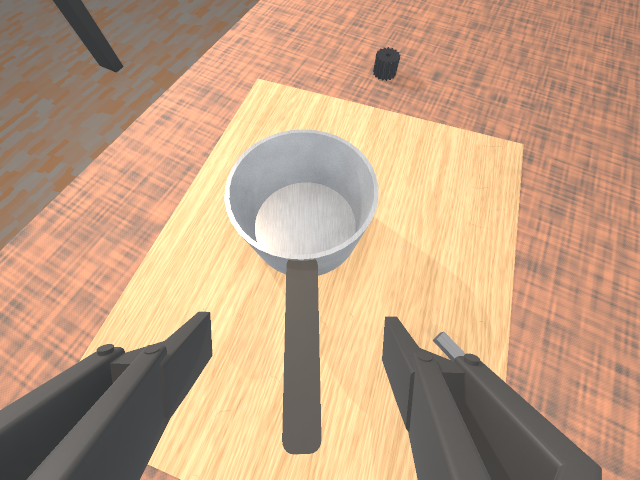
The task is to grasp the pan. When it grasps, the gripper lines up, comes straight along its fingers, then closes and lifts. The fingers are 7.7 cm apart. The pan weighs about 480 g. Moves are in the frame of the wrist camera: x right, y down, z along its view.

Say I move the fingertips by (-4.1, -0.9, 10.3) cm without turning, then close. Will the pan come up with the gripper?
No.

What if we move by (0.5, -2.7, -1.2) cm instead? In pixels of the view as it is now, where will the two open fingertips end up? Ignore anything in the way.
(211, 277) and (401, 281)

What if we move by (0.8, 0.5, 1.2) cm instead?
(236, 337) and (394, 341)

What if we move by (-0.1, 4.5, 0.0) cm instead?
(209, 433) and (381, 438)

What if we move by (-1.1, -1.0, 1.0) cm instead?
(195, 306) and (355, 310)
